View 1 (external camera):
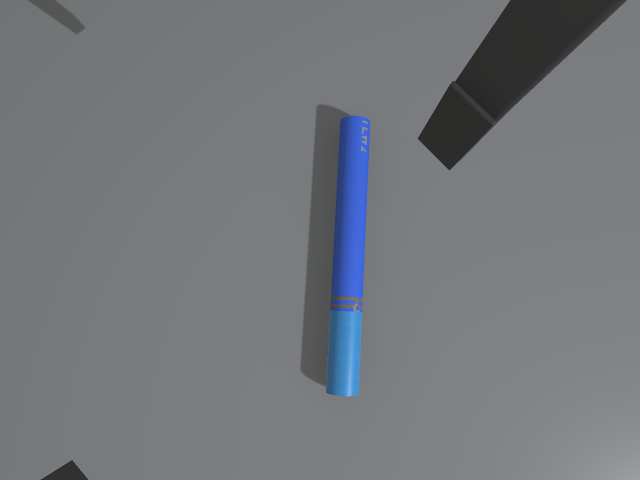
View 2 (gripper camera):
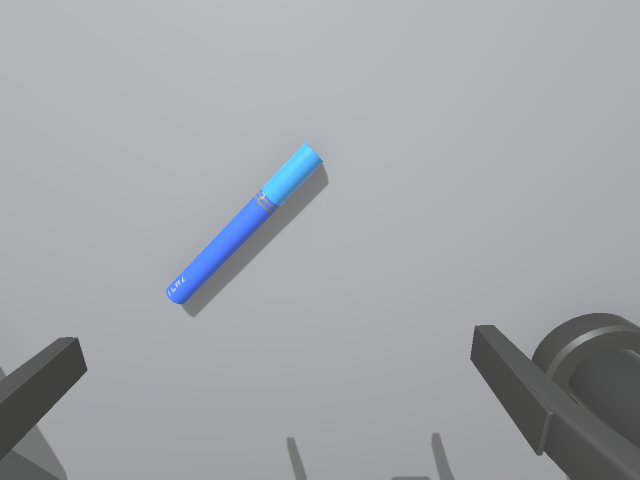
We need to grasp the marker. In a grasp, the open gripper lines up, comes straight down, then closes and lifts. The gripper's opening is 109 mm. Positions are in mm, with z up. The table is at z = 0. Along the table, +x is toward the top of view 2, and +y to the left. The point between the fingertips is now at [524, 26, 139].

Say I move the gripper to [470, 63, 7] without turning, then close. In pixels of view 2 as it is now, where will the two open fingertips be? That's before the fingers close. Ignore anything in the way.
[174, 298] and [325, 294]

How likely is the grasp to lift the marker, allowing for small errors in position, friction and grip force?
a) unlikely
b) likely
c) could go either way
a
